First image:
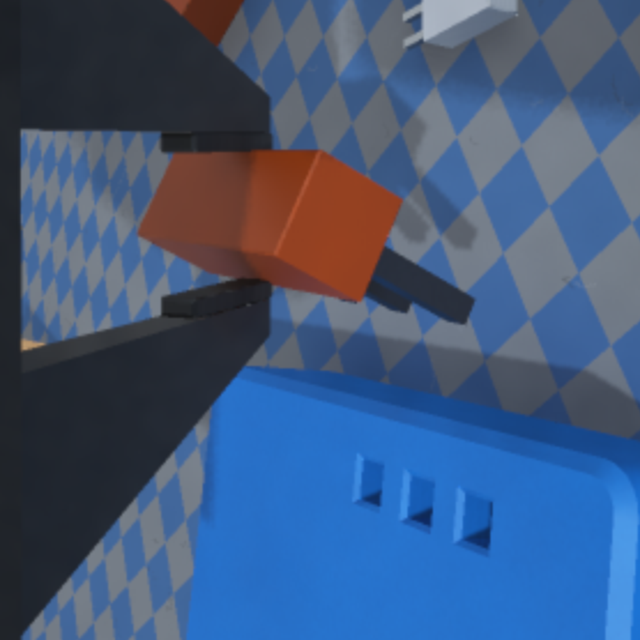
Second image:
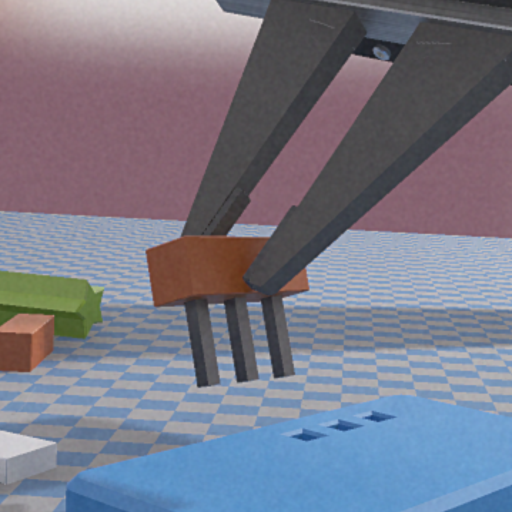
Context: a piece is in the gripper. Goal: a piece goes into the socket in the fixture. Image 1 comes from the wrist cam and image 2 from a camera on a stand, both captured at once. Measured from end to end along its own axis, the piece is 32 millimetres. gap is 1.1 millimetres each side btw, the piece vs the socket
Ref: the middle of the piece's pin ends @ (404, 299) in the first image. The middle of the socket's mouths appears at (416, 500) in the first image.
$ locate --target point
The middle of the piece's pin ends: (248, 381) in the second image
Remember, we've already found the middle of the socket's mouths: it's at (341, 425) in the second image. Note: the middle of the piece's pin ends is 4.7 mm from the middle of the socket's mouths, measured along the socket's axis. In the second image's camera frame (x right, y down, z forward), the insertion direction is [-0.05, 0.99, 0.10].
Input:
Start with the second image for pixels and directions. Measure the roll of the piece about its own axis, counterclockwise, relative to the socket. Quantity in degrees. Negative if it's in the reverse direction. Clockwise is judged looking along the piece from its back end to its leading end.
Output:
-2
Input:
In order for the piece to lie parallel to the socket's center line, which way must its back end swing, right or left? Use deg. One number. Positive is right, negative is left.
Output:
13
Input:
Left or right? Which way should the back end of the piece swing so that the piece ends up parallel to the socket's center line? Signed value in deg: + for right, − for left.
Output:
13
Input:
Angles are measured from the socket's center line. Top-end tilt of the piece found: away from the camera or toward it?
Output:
The top end is tilted 15° away from the camera.
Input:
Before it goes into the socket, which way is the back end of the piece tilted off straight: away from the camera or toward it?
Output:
The back end is tilted 15° away from the camera.
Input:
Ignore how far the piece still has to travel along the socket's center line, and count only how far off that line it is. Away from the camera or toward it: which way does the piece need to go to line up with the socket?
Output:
toward
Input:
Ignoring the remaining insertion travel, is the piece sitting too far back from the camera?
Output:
Yes.
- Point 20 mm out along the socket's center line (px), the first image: (287, 499)
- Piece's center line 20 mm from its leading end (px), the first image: (291, 236)
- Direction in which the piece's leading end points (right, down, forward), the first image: [0.77, 0.46, 0.44]
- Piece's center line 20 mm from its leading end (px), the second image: (233, 293)
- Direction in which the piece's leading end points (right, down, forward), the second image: [0.17, 0.97, -0.16]
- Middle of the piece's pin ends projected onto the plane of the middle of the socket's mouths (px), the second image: (247, 402)
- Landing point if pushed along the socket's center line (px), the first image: (432, 302)
